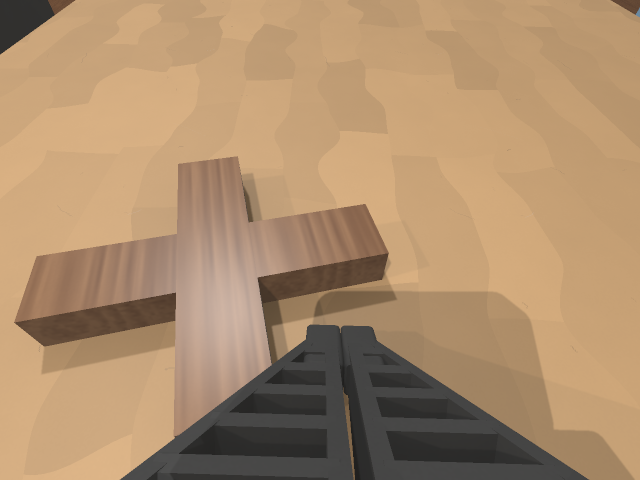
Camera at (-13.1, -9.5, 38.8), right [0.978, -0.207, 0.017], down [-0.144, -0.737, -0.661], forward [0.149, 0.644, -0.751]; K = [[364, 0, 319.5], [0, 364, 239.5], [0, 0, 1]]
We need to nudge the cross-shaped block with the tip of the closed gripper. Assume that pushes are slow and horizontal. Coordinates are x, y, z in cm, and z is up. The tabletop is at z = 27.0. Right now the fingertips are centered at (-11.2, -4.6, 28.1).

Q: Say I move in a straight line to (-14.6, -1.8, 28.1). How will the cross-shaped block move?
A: It slides, and turns clockwise by about 20° (seen from above).

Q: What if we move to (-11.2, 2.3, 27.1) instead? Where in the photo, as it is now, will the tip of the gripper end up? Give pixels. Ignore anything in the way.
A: (302, 212)
